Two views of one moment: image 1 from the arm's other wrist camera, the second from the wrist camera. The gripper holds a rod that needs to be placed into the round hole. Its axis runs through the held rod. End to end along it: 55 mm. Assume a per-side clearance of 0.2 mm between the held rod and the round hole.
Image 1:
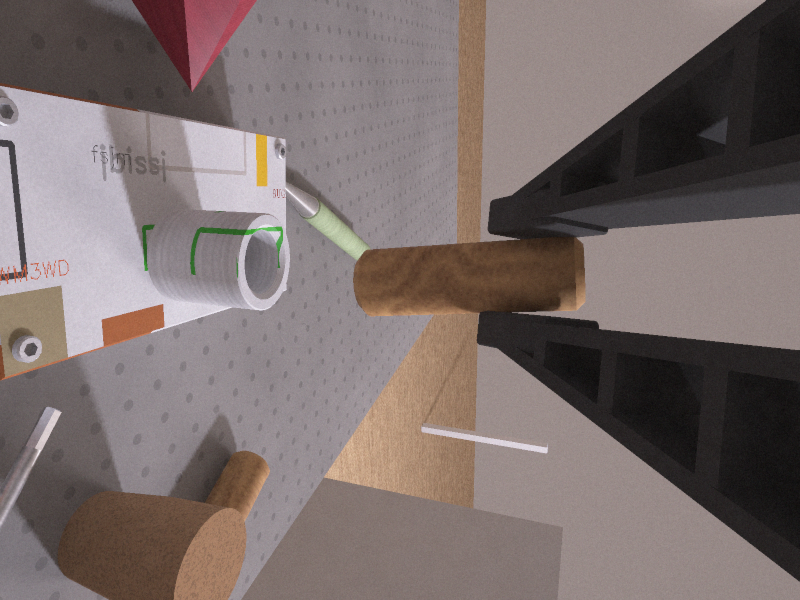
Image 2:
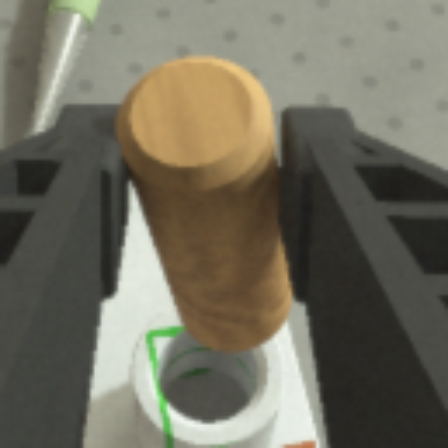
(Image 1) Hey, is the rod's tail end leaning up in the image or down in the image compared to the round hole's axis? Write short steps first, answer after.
Tip at (363, 283)
50 mm back along its center line: (562, 273)
If it were straight, that would be at (561, 300)
The difference has a component of 27.0 px up in the image
At about 4.28 px/mm, that's 27.0 / 4.28 = 6.3 mm
Its tail end leans asin(6.3 / 50) = 7° that way, so its tip points down in the image
So: up

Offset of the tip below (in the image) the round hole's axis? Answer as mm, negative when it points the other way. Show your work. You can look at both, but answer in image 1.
Tip at (363, 283), round hole at (266, 262)
Gap along the axis ≈ 28.7 mm
Pushed straight in, it lands at (266, 274)
Its miss has a component of 12.4 px down in the image
Scale that way ≈ 3.62 px/mm
Offset = 12.4 / 3.62 = 3.4 mm
So: 3.4

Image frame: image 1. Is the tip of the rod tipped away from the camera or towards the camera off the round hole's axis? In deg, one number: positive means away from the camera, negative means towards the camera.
0

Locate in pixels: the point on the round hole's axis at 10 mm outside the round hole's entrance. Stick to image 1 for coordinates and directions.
(298, 264)

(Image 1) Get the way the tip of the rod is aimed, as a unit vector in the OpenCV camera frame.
[-0.95, 0.04, 0.30]

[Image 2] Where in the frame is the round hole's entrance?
(208, 370)

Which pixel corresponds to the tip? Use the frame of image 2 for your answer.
(234, 301)

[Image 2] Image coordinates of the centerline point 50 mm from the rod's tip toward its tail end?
(196, 135)

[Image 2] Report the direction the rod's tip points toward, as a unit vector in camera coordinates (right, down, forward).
[0.15, 0.48, 0.86]

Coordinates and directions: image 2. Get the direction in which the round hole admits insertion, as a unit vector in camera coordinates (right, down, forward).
[0.02, 0.49, 0.87]

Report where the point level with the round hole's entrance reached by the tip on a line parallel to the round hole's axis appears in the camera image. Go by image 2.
(227, 365)

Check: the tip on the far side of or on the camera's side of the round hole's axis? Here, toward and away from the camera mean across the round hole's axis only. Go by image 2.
far side

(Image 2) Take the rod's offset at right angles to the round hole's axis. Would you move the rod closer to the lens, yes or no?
Yes
